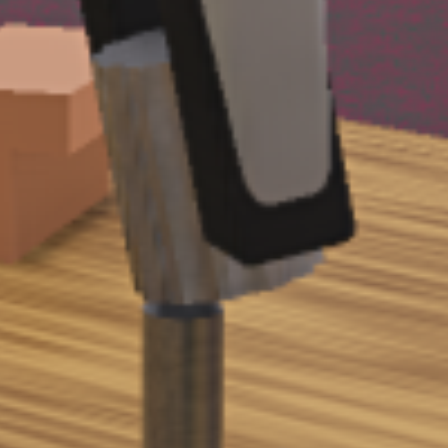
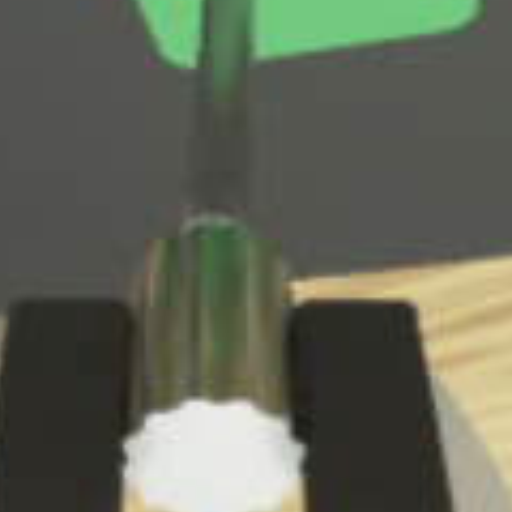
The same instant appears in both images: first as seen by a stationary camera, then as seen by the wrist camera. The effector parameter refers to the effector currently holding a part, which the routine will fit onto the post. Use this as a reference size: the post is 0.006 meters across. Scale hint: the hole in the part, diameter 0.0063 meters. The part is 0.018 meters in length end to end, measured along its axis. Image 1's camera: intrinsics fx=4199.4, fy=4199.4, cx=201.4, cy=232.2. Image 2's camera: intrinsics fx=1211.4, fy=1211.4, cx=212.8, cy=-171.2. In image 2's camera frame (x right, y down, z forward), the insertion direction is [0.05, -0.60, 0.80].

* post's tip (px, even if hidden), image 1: (183, 297)
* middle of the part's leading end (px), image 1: (229, 275)
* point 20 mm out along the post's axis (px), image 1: (184, 28)
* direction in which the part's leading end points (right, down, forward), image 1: [0.18, 0.95, 0.24]
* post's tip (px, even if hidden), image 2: (215, 244)
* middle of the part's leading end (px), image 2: (213, 281)
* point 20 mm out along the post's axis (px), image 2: (201, 474)
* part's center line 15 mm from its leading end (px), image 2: (213, 430)
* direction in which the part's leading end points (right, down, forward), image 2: [0.00, -0.45, 0.89]
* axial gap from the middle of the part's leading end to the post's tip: 1.4 mm
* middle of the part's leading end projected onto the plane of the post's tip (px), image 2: (214, 267)
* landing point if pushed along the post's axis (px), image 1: (229, 294)
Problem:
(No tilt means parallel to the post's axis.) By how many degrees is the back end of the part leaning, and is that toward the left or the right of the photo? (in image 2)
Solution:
3°, toward the right.
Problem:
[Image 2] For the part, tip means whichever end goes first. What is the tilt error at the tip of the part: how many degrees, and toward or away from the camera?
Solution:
10° away from the camera
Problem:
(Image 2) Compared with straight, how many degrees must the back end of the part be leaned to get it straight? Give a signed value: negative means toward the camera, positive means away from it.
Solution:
+10°
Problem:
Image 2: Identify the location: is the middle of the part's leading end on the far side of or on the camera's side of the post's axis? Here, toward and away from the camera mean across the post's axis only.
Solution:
far side
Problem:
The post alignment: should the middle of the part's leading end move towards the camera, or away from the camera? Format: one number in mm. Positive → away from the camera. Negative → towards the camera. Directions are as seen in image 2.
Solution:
-3.5
